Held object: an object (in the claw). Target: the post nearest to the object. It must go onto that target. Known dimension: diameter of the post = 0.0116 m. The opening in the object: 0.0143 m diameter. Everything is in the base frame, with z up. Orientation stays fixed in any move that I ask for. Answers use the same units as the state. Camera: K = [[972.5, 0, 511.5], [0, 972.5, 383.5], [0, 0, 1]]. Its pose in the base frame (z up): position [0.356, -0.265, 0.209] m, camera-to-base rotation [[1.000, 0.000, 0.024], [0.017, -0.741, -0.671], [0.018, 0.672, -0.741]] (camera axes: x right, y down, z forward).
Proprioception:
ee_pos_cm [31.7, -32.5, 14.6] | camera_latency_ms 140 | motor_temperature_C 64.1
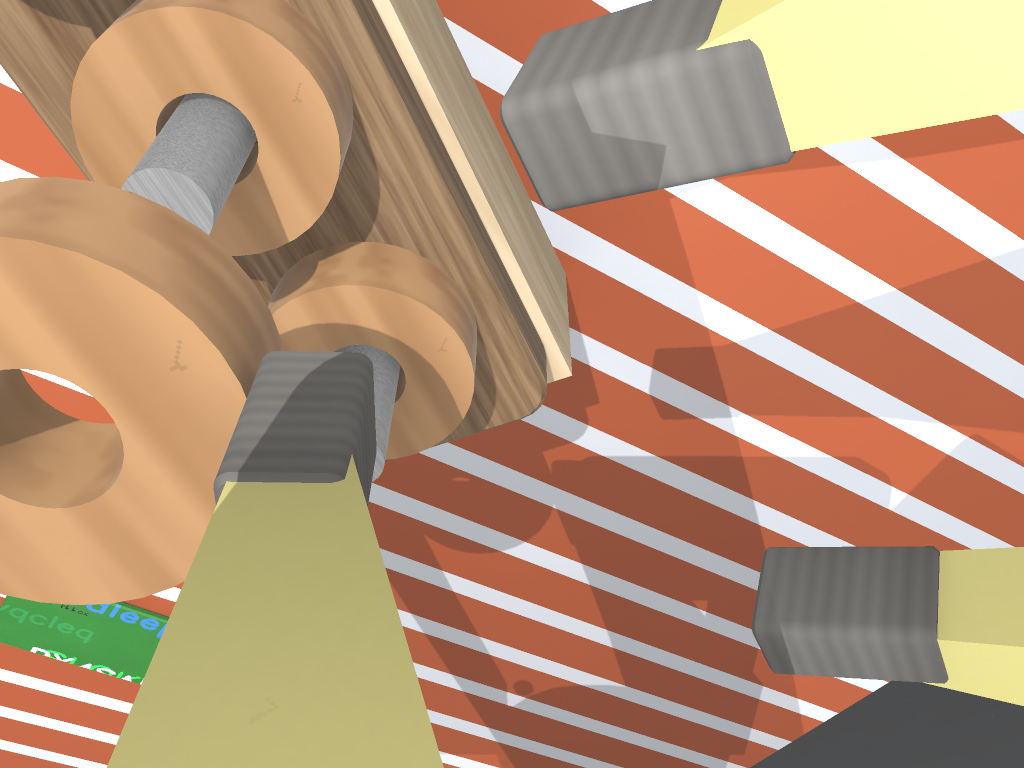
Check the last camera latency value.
140 ms

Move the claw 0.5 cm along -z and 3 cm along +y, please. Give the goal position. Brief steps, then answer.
Now at [31.7, -32.5, 14.6]
Move by [0.0, 3.0, -0.5]
x: 31.7 + 0.0 = 31.7
y: -32.5 + 3.0 = -29.5
z: 14.6 - 0.5 = 14.1
Final answer: [31.7, -29.5, 14.1]
